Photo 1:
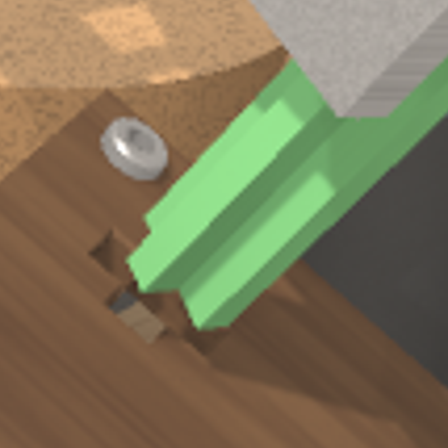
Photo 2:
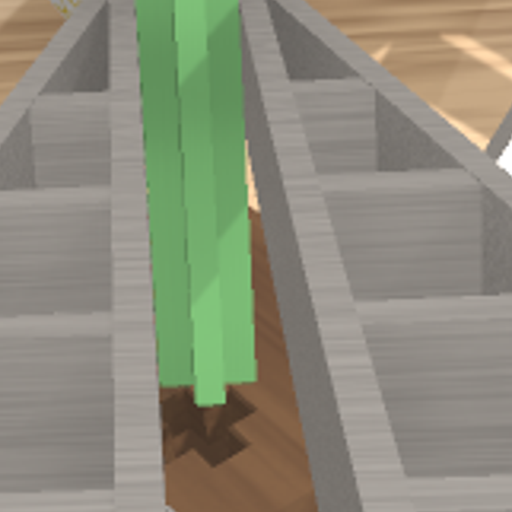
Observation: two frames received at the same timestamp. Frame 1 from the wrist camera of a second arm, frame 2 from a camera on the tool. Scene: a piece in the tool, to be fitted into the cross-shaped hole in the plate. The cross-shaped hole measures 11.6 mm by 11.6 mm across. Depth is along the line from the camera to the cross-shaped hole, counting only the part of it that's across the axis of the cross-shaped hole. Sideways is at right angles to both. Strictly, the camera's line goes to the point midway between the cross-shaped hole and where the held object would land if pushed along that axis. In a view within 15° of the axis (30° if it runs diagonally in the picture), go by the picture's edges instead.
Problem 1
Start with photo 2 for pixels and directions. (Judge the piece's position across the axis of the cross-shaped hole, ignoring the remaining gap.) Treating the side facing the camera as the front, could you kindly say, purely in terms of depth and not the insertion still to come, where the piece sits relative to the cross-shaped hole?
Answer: Behind it
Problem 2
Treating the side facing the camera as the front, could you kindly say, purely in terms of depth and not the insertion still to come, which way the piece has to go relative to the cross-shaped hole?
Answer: Toward the front
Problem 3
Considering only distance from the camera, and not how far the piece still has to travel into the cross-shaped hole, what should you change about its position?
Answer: Move it closer to the camera
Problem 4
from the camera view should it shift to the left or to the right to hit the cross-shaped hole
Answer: to the left
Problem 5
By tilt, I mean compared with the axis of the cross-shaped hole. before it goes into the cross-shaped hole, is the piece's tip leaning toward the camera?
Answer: yes
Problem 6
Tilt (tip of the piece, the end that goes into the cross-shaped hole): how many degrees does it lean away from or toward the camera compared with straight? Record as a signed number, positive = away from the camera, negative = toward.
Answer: -6°
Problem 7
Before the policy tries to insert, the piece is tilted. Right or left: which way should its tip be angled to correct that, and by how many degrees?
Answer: Right, 6 degrees
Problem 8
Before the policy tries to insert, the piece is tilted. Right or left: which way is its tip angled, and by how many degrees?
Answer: Left, 6 degrees
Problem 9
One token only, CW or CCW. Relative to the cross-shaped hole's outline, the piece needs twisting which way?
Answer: CCW
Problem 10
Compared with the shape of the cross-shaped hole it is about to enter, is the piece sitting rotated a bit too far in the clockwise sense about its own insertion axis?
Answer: Yes
